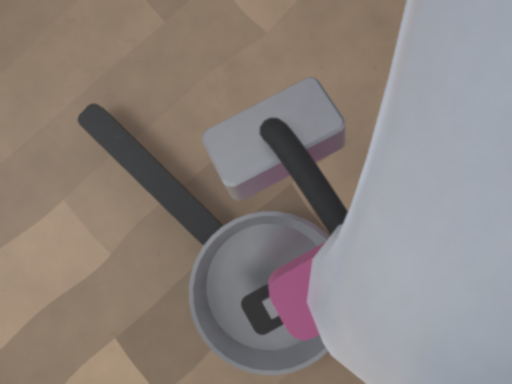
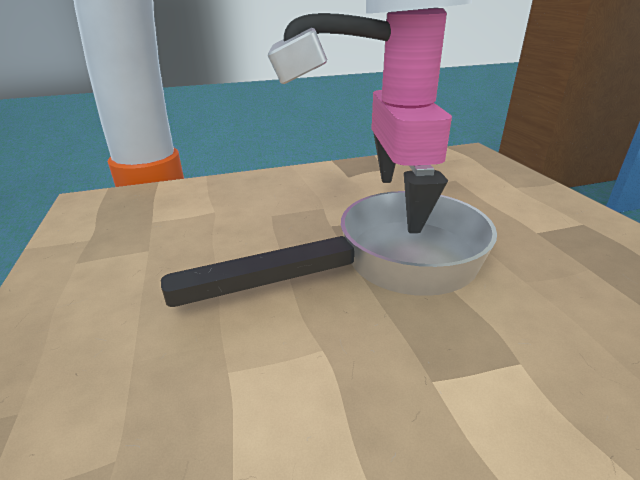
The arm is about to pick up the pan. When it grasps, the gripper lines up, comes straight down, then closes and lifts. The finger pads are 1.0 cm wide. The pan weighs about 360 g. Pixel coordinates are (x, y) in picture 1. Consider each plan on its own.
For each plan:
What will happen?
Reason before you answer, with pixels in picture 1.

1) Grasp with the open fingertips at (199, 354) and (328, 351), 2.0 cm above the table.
Way in: clear.
The fingers overlap it by 1.2 cm from their tips.
They meet a corner or a slope.
That's too steep for friction to hold.
Answer: It slips out as the fingers close.

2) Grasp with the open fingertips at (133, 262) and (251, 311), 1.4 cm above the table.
Way in: clear.
The fingers overlap it by 1.9 cm from their tips.
Width at the pads: 1.2 cm
Once gripped, the pads press on it about 15° from head-on.
Weight: about 360 g
Center of mass: (256, 275), 5.1 cm horizontally from the middle of where it's gripped
That's more twist than the pads can resist.
Answer: It swings in the fingers, since they grip too far from its center of mass.
